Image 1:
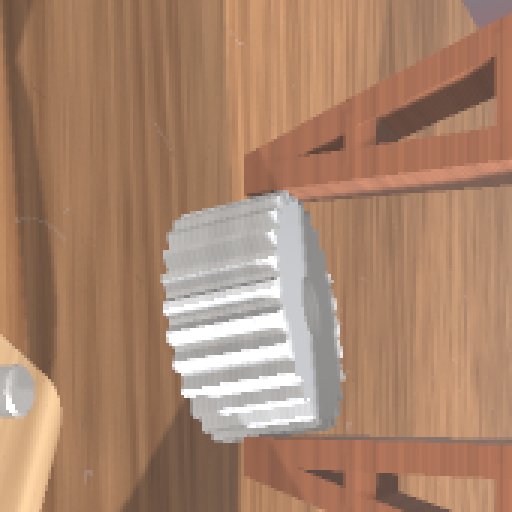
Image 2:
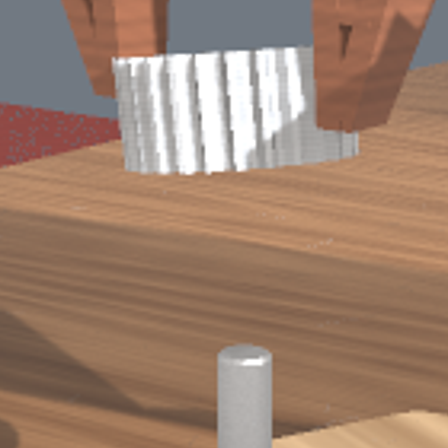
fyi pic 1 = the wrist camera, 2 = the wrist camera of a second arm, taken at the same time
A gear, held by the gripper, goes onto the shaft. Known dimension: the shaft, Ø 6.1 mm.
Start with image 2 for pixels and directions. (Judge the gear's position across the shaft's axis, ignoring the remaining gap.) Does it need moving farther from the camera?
No.
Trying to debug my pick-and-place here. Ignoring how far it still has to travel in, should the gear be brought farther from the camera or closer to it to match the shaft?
Closer
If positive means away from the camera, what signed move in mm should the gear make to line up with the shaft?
-12.0 mm
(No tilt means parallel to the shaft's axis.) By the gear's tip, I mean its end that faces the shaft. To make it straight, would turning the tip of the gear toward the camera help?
No
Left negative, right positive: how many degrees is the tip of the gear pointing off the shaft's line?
5°
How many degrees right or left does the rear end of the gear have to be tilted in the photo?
5° right.
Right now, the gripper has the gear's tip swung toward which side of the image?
Right
